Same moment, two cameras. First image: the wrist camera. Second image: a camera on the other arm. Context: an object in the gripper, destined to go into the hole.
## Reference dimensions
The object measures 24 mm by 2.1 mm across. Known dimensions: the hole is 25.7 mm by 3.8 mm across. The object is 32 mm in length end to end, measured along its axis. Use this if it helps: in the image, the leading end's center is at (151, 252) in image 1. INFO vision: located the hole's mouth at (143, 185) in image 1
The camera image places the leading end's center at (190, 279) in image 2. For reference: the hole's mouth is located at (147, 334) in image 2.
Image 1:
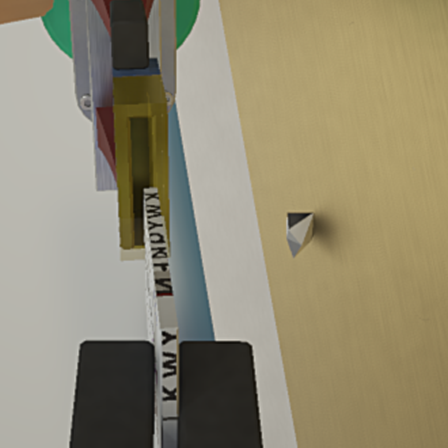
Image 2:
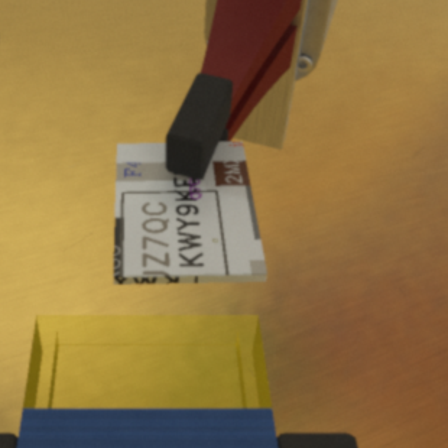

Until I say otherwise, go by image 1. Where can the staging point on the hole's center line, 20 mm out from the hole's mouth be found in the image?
(150, 254)
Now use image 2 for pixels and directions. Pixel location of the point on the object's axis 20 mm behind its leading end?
(183, 190)
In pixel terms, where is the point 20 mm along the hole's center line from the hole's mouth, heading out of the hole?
(147, 230)
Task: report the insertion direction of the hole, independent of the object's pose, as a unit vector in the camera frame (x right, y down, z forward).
[0.00, 0.63, -0.78]
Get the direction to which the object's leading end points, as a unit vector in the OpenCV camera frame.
[0.01, 0.63, -0.78]
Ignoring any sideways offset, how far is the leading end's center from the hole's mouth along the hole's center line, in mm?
10 mm
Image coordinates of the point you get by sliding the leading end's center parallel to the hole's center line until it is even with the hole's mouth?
(193, 336)
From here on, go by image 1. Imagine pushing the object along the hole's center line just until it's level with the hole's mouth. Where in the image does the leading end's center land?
(147, 217)
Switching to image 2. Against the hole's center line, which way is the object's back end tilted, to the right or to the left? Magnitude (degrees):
left, 1 degree
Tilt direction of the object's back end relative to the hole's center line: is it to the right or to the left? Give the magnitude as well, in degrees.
left, 1 degree
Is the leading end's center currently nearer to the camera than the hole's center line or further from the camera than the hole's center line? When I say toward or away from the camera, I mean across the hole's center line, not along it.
further
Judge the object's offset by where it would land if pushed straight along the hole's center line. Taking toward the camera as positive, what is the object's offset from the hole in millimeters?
-1 mm
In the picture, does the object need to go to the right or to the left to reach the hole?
It needs to go to the left.
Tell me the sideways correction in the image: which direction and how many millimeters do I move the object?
Left, 7 mm
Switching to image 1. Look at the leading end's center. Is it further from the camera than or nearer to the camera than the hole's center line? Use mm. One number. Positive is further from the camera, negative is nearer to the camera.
7
